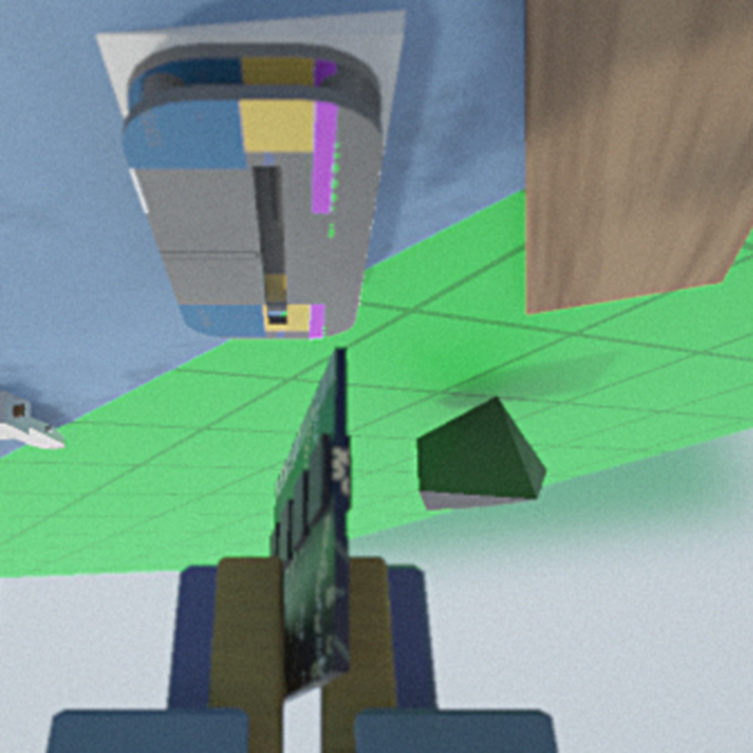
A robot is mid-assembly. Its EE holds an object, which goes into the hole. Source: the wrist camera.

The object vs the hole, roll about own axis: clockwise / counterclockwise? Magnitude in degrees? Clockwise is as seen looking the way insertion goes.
clockwise, 9 deg

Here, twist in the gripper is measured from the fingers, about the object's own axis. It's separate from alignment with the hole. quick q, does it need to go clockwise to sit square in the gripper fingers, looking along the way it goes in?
no

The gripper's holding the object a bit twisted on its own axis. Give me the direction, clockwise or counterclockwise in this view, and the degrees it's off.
Clockwise, 9°

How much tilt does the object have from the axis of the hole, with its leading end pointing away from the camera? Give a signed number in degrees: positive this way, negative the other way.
6

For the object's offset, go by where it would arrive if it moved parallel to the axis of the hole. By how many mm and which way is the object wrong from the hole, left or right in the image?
4.9 mm right

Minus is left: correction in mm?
-4.9 mm

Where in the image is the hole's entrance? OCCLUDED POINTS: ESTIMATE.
[273, 261]

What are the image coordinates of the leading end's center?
[304, 426]

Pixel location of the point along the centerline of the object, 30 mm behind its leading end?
[300, 647]

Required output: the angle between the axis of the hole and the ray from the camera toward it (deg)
66 deg

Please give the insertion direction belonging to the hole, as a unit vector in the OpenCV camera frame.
[0.00, -0.92, 0.40]

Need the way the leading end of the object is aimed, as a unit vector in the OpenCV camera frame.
[0.02, -0.87, 0.50]

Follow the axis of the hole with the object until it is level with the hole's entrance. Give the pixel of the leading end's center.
[304, 258]
